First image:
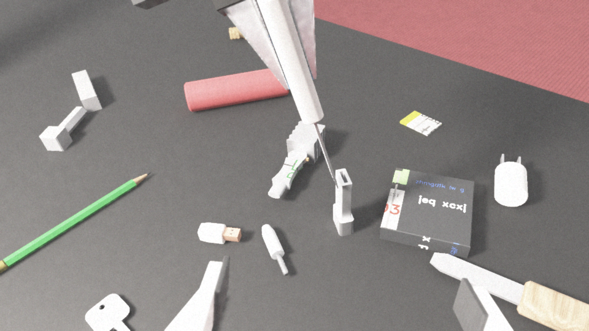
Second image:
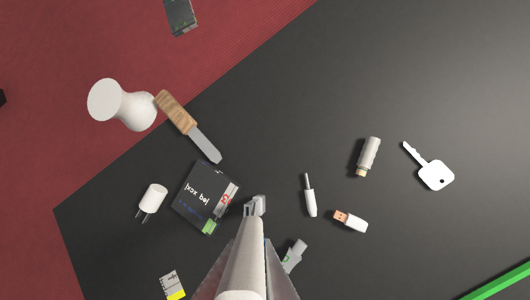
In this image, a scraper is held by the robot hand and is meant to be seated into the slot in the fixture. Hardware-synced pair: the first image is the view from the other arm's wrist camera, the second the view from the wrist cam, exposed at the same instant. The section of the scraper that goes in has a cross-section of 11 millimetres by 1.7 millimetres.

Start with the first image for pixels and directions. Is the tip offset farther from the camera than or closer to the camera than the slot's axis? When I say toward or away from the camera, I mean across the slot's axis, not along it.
Closer
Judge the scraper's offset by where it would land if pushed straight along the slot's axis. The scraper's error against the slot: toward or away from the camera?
Toward
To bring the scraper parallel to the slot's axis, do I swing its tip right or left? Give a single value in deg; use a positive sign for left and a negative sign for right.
13
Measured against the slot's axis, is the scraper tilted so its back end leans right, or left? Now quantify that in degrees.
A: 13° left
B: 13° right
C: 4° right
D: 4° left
A
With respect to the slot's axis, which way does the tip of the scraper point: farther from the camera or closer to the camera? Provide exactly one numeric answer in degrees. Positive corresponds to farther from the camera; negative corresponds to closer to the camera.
4
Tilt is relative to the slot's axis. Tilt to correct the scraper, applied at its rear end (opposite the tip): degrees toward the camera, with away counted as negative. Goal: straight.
-4°
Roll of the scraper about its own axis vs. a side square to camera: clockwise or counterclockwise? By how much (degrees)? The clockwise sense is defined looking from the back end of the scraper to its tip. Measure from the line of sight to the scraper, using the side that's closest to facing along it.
Counterclockwise, 3°
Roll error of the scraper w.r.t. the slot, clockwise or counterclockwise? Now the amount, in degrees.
0°
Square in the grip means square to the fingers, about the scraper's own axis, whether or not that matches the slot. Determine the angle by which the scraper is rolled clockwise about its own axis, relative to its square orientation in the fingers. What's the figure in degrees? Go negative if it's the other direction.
0
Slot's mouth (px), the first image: (343, 176)
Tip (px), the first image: (335, 183)
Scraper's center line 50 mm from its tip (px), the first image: (316, 129)
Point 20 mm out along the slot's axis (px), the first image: (344, 154)
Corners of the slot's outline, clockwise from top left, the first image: (339, 171), (343, 170), (348, 182), (344, 183)
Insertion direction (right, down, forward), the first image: [0.07, 0.75, 0.66]
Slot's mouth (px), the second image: (247, 213)
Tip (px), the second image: (254, 208)
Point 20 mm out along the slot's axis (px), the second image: (239, 219)
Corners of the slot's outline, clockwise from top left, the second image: (245, 206), (248, 206), (248, 220), (245, 220)
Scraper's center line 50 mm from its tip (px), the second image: (252, 223)
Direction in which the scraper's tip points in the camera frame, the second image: [0.00, 0.10, 0.99]
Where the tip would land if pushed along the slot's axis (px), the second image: (255, 207)
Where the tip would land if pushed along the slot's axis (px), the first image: (335, 184)
